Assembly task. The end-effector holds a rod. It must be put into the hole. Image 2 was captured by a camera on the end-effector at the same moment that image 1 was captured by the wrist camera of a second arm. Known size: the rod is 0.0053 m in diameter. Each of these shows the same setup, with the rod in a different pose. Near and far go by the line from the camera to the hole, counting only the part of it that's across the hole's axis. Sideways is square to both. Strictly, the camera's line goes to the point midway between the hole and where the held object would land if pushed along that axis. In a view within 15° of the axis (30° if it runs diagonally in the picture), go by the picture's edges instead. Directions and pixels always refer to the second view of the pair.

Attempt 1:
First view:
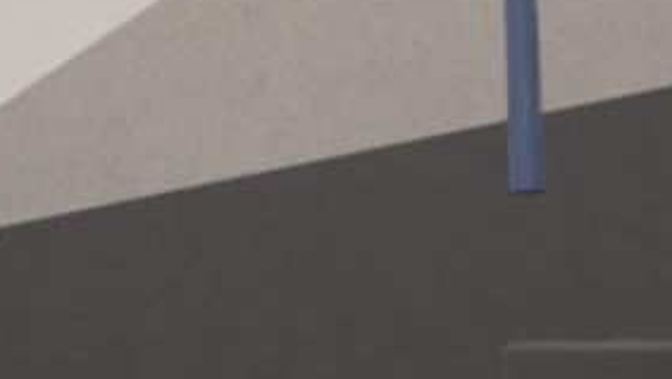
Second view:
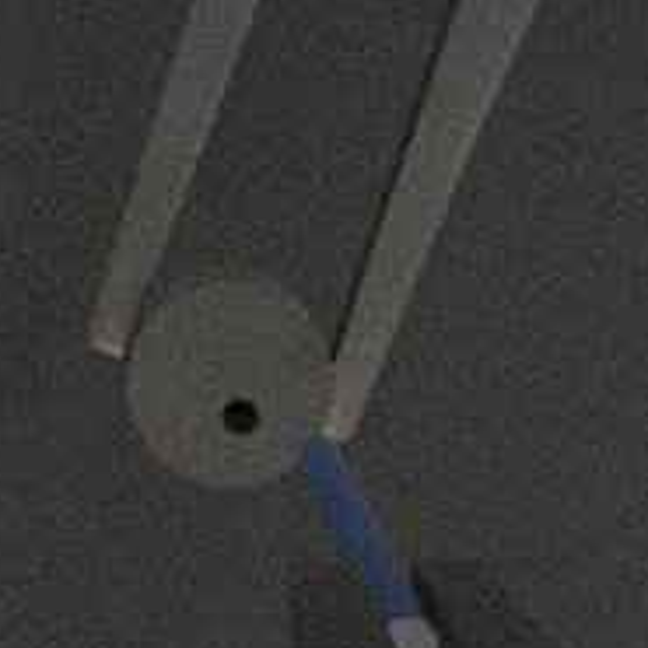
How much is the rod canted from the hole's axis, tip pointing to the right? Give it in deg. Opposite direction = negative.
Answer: -0.7
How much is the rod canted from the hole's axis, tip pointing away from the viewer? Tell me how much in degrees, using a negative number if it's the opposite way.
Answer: -0.3
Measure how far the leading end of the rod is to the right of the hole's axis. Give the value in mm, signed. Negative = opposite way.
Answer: 8.7
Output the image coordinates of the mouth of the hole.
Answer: (240, 417)

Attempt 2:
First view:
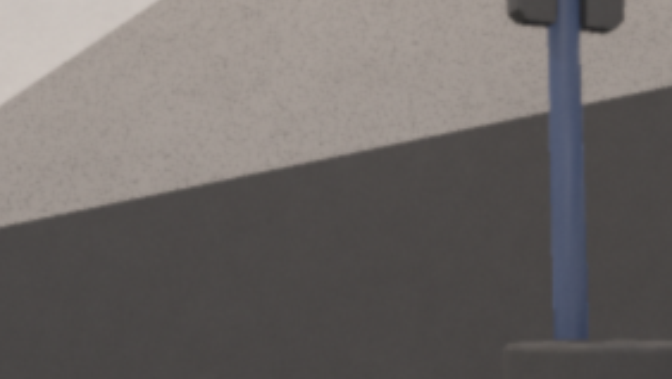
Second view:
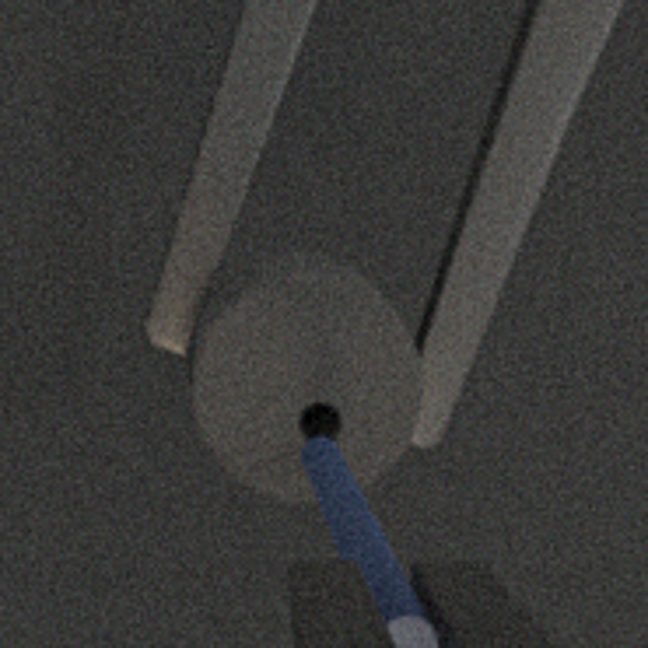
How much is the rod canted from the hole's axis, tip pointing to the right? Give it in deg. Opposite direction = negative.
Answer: -1.1
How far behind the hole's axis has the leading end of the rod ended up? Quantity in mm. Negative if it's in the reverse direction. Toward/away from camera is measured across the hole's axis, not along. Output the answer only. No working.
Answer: 3.9
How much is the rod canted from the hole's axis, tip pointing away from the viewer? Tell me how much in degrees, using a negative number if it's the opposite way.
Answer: 1.8
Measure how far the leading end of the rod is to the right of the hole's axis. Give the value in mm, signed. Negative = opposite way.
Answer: -1.6
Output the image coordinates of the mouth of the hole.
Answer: (320, 424)

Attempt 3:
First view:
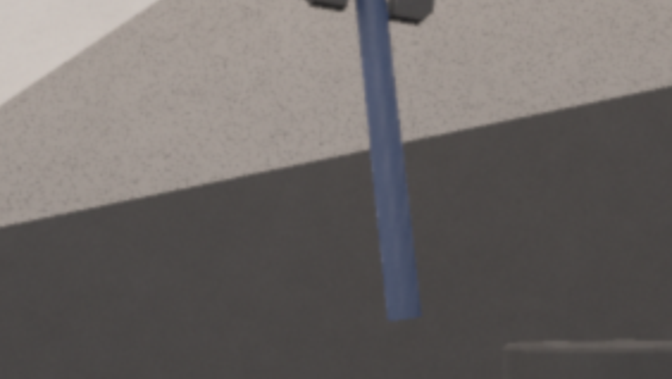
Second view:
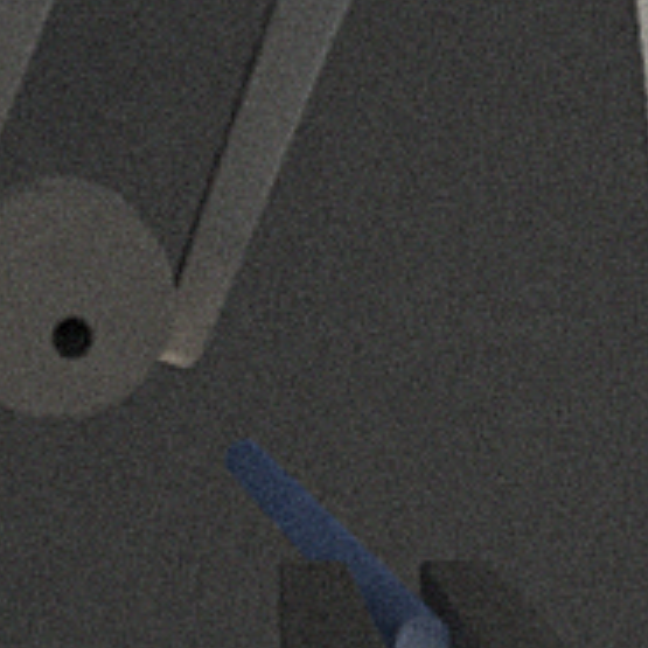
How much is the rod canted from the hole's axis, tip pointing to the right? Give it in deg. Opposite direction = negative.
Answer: -6.9
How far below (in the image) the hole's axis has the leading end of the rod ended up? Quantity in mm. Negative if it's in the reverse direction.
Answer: 15.9
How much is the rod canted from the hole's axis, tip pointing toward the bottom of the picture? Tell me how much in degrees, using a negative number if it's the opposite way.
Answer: 0.4
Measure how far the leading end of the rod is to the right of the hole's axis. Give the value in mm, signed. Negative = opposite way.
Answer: 22.8
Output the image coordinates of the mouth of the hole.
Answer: (72, 338)

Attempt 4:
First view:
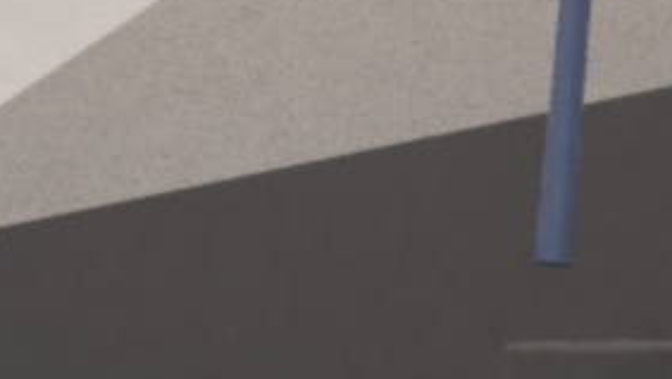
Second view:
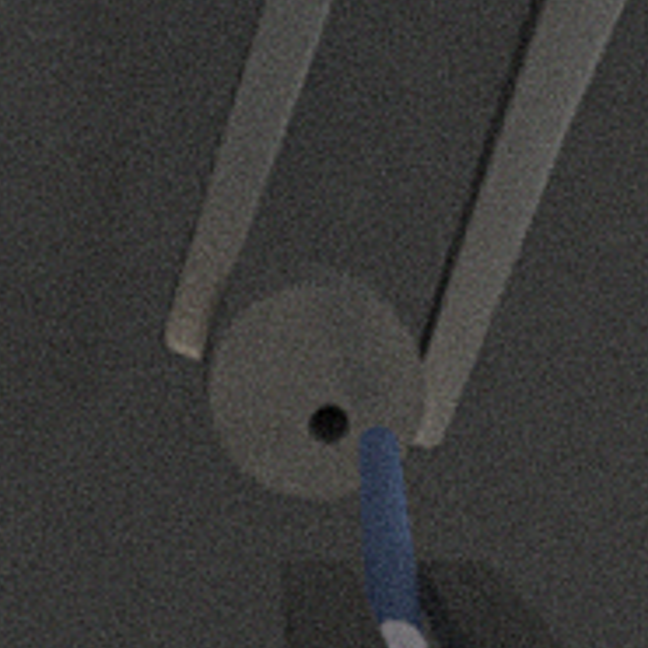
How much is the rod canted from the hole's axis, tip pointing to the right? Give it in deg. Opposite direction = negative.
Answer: 7.0
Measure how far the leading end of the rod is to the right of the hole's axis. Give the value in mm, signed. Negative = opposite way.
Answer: 4.8
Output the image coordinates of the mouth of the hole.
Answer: (329, 424)

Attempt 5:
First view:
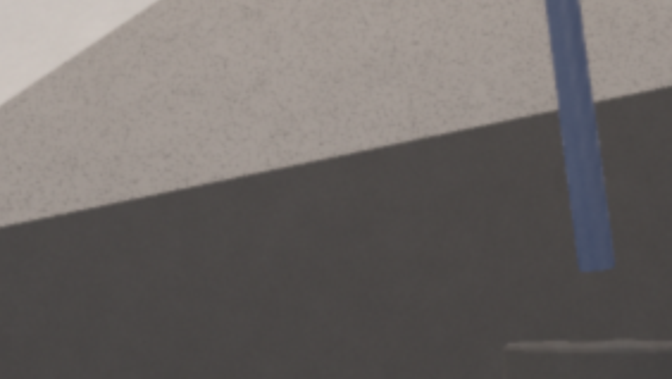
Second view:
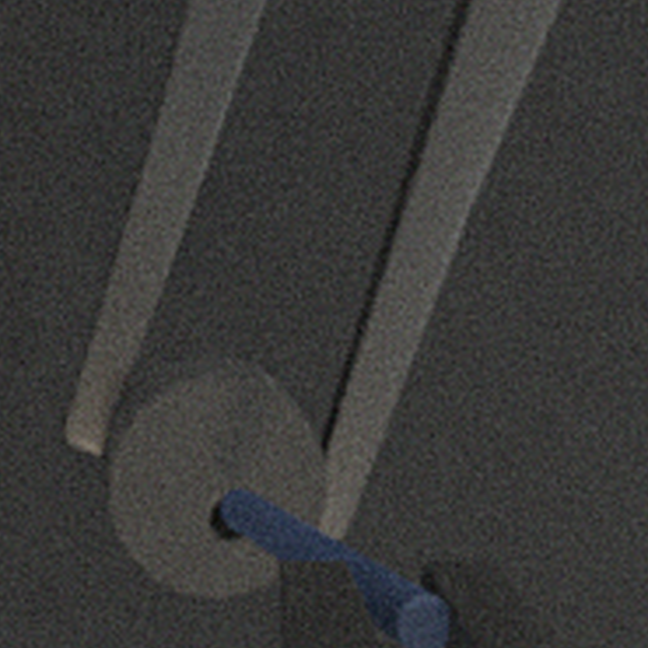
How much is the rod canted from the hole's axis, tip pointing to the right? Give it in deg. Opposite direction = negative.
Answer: -10.8
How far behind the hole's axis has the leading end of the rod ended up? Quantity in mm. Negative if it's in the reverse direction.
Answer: -4.4
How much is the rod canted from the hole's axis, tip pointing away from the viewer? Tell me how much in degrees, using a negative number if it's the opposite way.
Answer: 2.6
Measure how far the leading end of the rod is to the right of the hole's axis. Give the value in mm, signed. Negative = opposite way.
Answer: 1.8
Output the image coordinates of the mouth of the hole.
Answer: (230, 520)

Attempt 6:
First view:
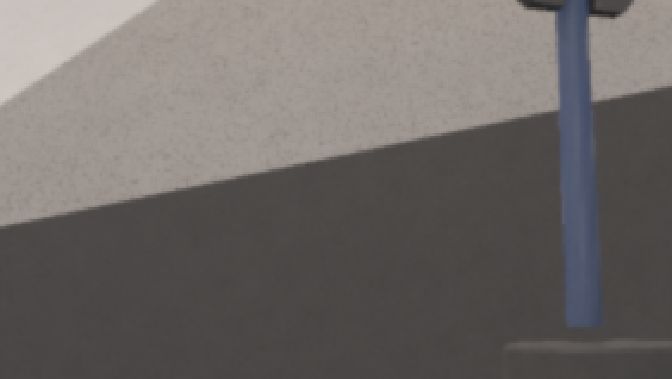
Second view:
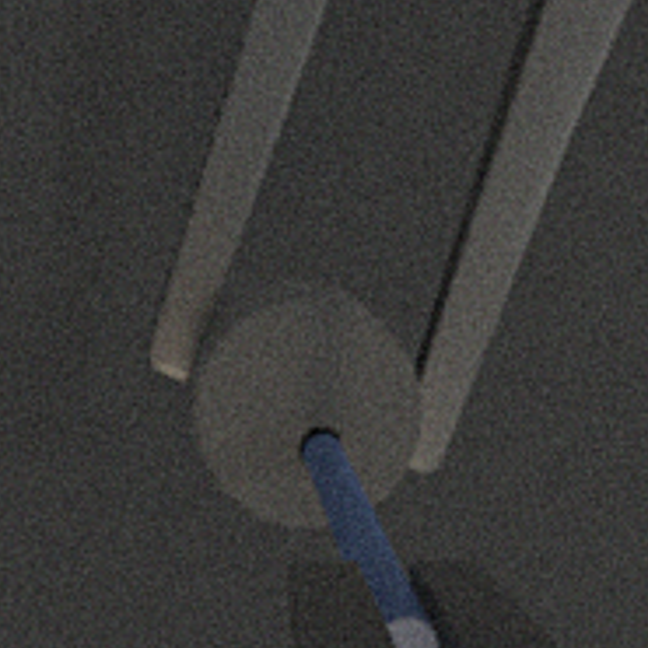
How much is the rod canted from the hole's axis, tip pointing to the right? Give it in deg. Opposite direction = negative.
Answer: 0.0
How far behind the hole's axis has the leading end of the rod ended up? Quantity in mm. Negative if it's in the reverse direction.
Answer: 0.0
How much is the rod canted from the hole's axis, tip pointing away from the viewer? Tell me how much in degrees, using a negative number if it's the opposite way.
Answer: 0.0
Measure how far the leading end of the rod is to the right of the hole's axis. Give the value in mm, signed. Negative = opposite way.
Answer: 0.0
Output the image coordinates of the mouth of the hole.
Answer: (320, 448)
